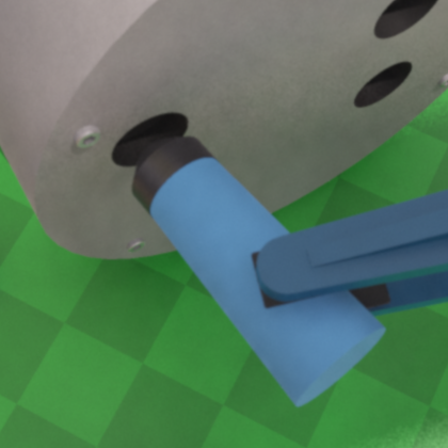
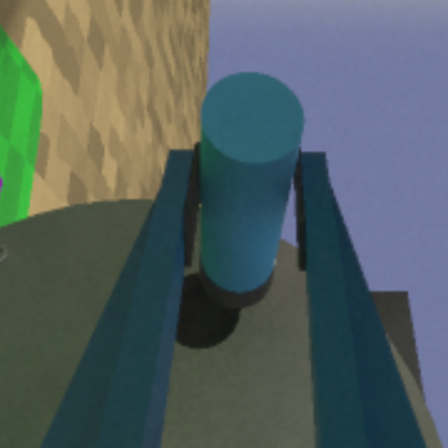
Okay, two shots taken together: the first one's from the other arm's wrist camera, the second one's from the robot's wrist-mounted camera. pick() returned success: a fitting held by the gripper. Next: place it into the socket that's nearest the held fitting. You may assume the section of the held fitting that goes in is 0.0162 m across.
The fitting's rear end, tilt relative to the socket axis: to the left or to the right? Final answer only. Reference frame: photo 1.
Right
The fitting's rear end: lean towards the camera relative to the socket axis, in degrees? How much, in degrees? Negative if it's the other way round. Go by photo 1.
4
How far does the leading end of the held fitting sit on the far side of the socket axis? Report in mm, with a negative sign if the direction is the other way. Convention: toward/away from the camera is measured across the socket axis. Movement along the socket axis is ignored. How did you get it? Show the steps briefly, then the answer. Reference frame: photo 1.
Photo 1: tip at [154, 154], socket at [150, 140]
Photo 2: tip at [234, 280], socket at [201, 309]
Let g be the gap along the axis, d the offset away from photo 1's camera, and s the offset to the right in photo 1
s ≈ -0.7 mm
In photo 1 it looks 2.5 mm out along the axis: 0.9 g + 0.44 d = 2.5
In photo 2 it looks 7.7 mm across the axis (right is positive): -1.0 d = 7.7
Solving: g = 6.5 mm, d = -7.7 mm
=> -7.7
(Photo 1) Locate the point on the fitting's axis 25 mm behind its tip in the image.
[235, 247]
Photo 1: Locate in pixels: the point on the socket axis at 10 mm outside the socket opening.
[173, 180]
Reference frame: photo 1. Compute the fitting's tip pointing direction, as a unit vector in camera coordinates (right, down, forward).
[-0.63, -0.71, 0.32]
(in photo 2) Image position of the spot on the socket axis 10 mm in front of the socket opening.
[199, 274]
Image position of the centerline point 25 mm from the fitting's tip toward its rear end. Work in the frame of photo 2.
[242, 208]
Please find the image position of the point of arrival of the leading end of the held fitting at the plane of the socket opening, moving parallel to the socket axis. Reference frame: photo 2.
[235, 302]
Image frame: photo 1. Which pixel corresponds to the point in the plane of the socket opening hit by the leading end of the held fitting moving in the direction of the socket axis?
[138, 126]
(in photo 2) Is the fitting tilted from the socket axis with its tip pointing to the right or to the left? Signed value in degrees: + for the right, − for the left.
-4
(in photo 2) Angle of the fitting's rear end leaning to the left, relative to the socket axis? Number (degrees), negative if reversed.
-4
